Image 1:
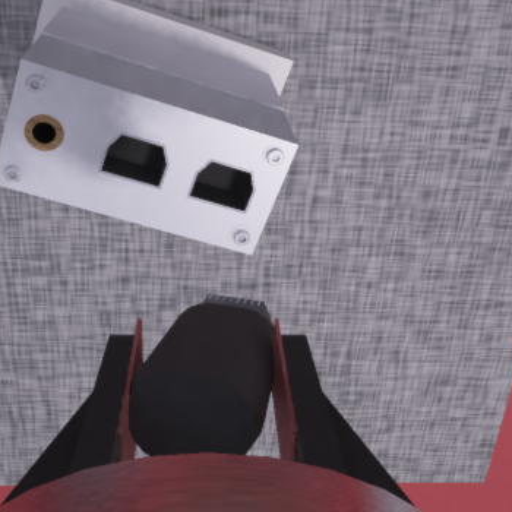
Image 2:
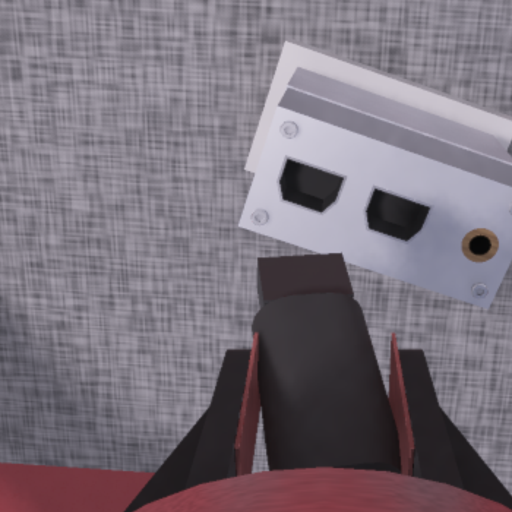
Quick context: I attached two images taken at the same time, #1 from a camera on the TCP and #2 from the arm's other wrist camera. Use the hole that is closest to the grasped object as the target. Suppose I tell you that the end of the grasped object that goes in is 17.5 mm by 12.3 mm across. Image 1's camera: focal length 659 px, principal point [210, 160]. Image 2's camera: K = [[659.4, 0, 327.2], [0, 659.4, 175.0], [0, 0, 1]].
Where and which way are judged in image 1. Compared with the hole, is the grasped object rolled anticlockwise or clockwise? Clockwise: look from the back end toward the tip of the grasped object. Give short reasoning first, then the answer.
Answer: Across its tip, its midline runs from [194, 319] to [273, 330]
Matched to the hole, that would run from [196, 309] to [271, 340]
So it's rolled about 15° anticlockwise
=> Anticlockwise
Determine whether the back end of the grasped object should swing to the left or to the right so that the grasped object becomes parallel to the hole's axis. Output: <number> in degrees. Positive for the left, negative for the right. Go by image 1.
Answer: -10
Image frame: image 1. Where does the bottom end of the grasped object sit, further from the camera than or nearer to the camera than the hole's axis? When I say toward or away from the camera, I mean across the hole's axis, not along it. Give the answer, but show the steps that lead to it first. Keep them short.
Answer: Image 1: tip at [233, 324], hole at [224, 185]
Image 2: tip at [298, 275], hole at [308, 187]
Let g be the gap along the axis, d the offset away from image 1's camera, and s the offset to the right in image 1
s ≈ -2.4 mm
In image 1 it looks 30.3 mm out along the axis: 0.44 g + 0.9 d + 0.01 s = 30.3
In image 2 it looks 18.6 mm out along the axis: 0.33 g - 0.89 d + 0.31 s = 18.6
Solving: g = 64.5 mm, d = 2.2 mm
=> Further
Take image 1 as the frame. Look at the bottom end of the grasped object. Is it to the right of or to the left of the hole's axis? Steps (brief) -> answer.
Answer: Tip at [233, 324], hole at [224, 185]
Gap along the axis ≈ 64.9 mm
Pushed straight in, it lands at [217, 192]
Its miss has a component of 7.8 px to the left
Scale that way ≈ 3.25 px/mm
Offset = 7.8 / 3.25 = 2.4 mm
=> Left
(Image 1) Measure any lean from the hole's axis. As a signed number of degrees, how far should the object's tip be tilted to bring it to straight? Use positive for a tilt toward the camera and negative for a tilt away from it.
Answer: +21°
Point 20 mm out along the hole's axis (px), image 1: [228, 216]
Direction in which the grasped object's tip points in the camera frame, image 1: [0.18, -0.07, 0.98]
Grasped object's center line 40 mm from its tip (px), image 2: [334, 452]
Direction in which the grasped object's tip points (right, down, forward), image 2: [-0.18, -0.60, 0.78]
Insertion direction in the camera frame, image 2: [0.04, -0.30, 0.95]
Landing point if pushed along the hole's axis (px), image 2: [315, 180]
